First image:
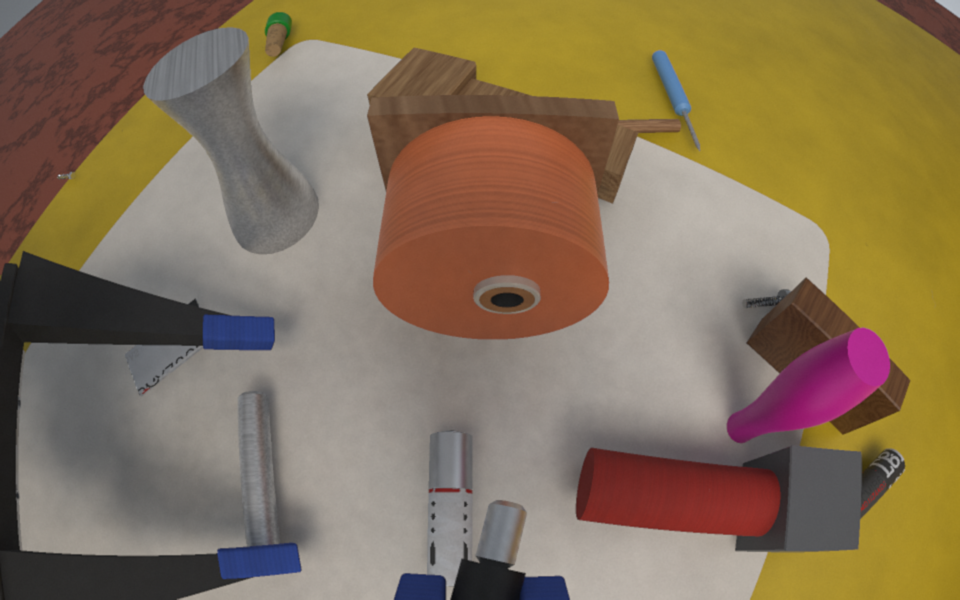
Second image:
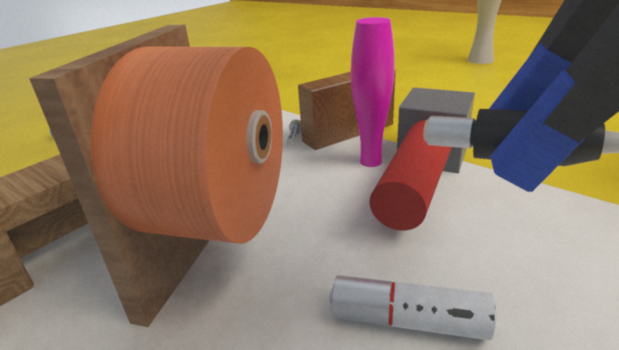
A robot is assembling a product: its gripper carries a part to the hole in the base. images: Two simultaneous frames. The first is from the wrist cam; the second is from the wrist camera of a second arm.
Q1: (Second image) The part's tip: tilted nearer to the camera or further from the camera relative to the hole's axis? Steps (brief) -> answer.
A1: If it were straight, the part would be seen about 91° from end-on
It's seen about 77° from end-on
Its back end leans 91 - 77 = 14° nearer to the camera, so its tip points further from the camera
Answer: Further

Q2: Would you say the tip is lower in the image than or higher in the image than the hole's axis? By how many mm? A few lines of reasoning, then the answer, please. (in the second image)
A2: Tip at (426, 130), hole at (263, 137)
Gap along the axis ≈ 50.8 mm
Pushed straight in, it lands at (262, 122)
Its miss has a component of 14.5 px toward the top of the picture
Scale that way ≈ 3.11 px/mm
Offset = 14.5 / 3.11 = 4.7 mm
Answer: 4.7 mm higher

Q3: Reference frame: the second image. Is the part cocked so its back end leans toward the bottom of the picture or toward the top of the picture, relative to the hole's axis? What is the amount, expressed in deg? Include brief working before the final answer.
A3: Tip at (426, 130)
30 mm back along its center line: (542, 137)
If it were straight, that would be at (539, 135)
The difference has a component of 2.6 px toward the bottom of the picture
At about 3.79 px/mm, that's 2.6 / 3.79 = 0.7 mm
Its back end leans asin(0.7 / 30) = 1° that way, so its tip points toward the top of the picture
Answer: 1° down

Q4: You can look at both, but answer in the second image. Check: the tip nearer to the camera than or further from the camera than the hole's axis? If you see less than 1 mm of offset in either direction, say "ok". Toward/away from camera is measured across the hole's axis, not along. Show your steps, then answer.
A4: The second image: tip at (426, 130), hole at (263, 137)
The first image: tip at (509, 503), hole at (507, 300)
Let g be the gap along the axis, d the offset away from the second image's camera, and s the offset downward in the second image
s ≈ -4.7 mm
In the second image it looks 46.8 mm out along the axis: 0.94 g + 0.35 d + 0.01 s = 46.8
In the first image it looks 0.5 mm across the axis (right is positive): 0.88 d - 0.47 s = 0.5
Solving: g = 50.6 mm, d = -1.9 mm
Answer: Nearer
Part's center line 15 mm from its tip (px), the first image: (492, 570)
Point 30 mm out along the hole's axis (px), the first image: (507, 415)
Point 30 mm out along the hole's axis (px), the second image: (355, 142)
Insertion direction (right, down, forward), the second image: [-0.97, -0.08, 0.24]
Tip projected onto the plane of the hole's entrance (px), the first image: (509, 291)

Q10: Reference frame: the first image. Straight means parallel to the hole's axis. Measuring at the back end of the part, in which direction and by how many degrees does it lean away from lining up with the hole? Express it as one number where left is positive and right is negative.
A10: +13°

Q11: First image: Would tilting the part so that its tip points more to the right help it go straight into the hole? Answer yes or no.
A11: no
